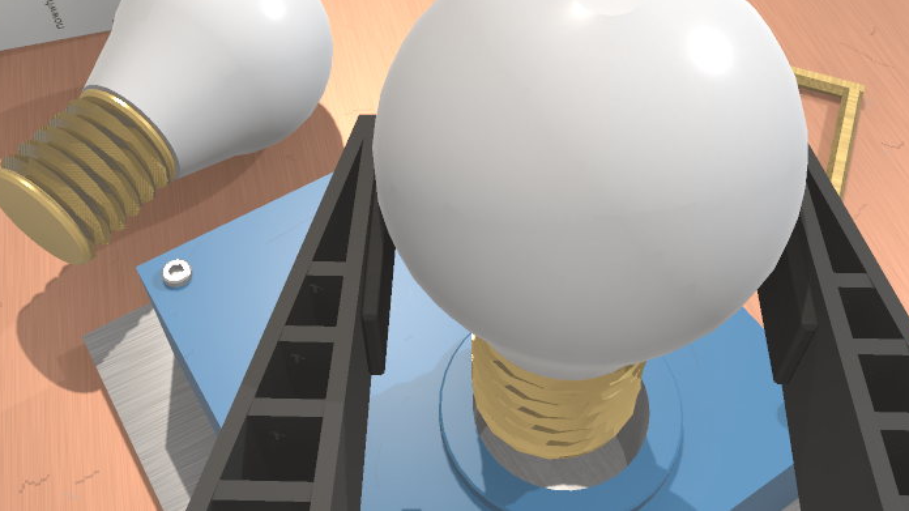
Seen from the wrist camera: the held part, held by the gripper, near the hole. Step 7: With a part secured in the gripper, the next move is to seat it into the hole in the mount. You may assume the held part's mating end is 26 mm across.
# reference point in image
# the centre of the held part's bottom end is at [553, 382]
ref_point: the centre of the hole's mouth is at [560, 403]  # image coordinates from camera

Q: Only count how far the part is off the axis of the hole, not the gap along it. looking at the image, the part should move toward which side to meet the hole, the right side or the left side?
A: the right side

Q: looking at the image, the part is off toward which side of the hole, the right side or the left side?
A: the left side

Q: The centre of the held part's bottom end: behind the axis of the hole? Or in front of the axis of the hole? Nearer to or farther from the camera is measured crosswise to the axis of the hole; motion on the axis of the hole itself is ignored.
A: Behind

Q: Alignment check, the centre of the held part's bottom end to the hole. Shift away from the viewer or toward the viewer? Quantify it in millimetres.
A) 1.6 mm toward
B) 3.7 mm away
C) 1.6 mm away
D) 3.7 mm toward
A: A
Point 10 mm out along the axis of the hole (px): [566, 373]
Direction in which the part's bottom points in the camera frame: [-0.01, 0.64, 0.77]
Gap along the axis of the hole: 3.2 mm
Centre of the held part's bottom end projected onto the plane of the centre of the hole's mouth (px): [551, 392]
